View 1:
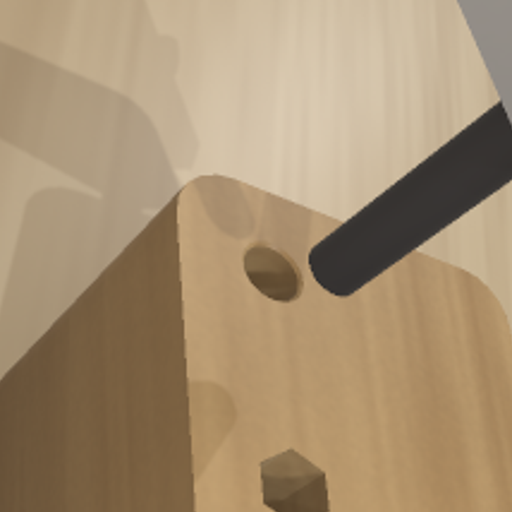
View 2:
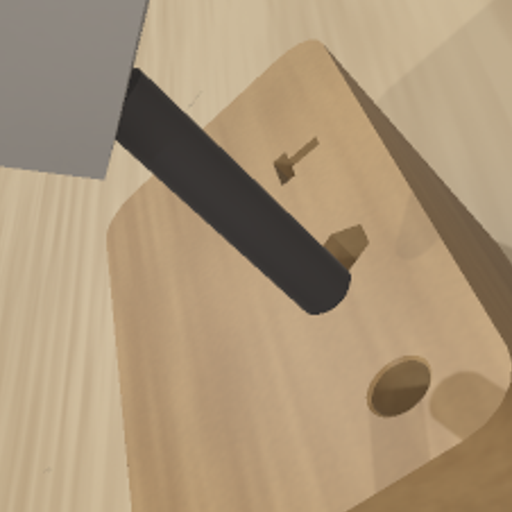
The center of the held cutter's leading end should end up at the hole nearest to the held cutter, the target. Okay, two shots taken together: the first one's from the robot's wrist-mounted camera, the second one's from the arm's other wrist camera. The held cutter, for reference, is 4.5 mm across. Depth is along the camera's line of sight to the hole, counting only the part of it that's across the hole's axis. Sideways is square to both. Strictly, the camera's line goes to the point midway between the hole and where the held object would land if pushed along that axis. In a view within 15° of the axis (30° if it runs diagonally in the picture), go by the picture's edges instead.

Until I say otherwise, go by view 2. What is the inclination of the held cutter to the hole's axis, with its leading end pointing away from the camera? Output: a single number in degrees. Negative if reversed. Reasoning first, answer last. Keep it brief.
Leading end at x=330, y=294
20 mm back along its center line: x=155, y=130
If it were straight, that would be at x=158, y=133
The difference has a component of 4.2 px away from the camera
At about 5.31 px/mm, that's 4.2 / 5.31 = 0.8 mm
Its tail end leans asin(0.8 / 20) = 2° that way, so its leading end points toward the camera
Answer: -2

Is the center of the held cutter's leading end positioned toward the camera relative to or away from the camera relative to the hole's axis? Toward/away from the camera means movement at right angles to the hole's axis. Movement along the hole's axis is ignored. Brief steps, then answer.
View 2: leading end at x=330, y=294, hole at x=398, y=386
View 1: leading end at x=330, y=272, hole at x=273, y=271
Let g be the gap along the axis, d the offset away from view 2's camera, and s the offset downward in view 2
s ≈ -1.6 mm
In view 2 it looks 8.8 mm out along the axis: 0.74 g + 0.67 d + 0.01 s = 8.8
In view 1 it looks 3.2 mm out along the axis: 0.73 g - 0.38 d + 0.56 s = 3.2
Solving: g = 7.9 mm, d = 4.4 mm
Answer: away
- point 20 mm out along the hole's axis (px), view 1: x=424, y=140
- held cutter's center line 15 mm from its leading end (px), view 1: x=459, y=176
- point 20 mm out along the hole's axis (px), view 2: x=237, y=239
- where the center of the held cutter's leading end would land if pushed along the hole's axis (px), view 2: x=386, y=347
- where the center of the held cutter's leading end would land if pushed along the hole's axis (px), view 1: x=274, y=318

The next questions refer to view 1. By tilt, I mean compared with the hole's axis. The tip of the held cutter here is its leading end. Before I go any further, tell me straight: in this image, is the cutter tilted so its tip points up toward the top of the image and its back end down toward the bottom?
Yes

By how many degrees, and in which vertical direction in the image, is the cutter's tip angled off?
2° up
